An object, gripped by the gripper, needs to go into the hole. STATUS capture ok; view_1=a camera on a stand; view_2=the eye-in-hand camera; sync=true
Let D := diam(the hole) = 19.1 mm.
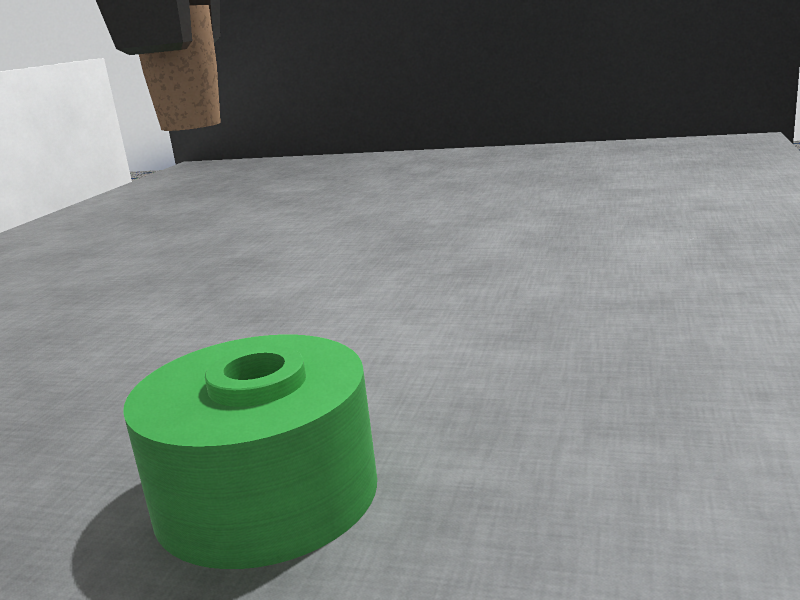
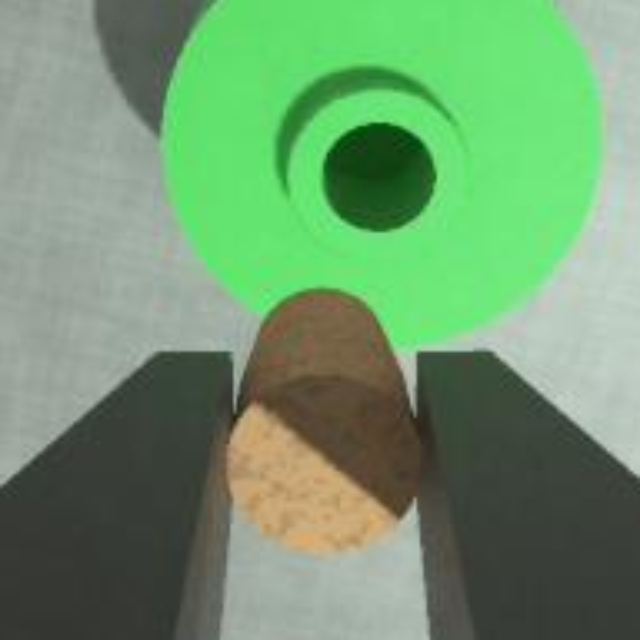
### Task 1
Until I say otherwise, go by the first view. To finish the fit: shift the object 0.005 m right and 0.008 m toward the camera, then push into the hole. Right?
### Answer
No. That move goes the wrong way. Move the object 0.005 m right and 0.008 m away from the camera. Then guide it straight in.
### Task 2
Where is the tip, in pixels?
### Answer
[191, 126]
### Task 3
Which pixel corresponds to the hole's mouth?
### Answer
[254, 365]
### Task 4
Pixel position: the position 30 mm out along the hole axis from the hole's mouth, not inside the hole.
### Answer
[237, 275]
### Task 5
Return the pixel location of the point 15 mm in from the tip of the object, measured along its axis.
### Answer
[180, 67]
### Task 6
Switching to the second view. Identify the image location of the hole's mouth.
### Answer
[378, 177]
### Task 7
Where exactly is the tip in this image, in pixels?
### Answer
[321, 348]
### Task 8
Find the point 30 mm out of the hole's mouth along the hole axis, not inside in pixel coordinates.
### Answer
[385, 238]
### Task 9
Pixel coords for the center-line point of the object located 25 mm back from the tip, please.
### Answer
[324, 446]
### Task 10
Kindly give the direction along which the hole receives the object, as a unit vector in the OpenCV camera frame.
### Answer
[0.01, -0.24, 0.97]
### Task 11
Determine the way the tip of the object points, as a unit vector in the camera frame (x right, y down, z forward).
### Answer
[-0.01, -0.24, 0.97]
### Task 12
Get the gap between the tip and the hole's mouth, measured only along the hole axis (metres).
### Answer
0.075 m
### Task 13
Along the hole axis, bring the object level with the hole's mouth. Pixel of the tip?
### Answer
[321, 164]
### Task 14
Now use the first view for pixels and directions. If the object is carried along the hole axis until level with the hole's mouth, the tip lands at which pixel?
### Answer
[240, 380]
